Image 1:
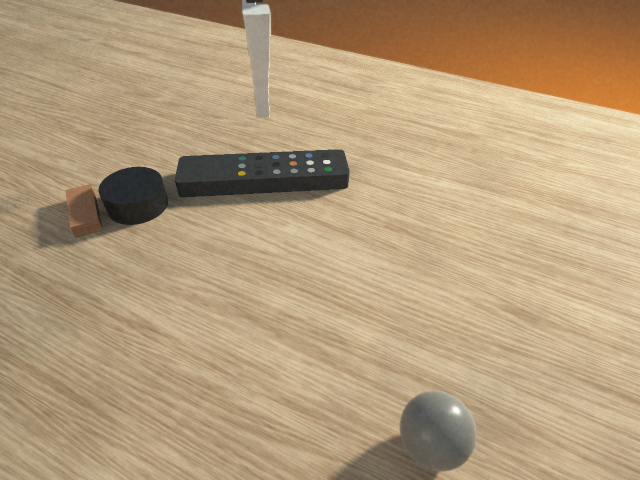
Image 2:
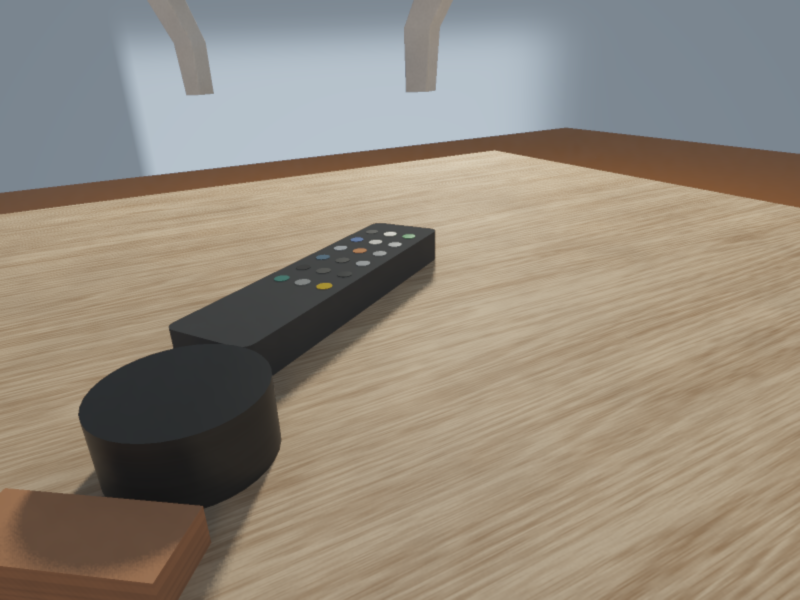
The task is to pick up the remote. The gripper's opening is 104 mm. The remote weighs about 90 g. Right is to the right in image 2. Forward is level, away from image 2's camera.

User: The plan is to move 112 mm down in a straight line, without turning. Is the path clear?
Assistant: No.
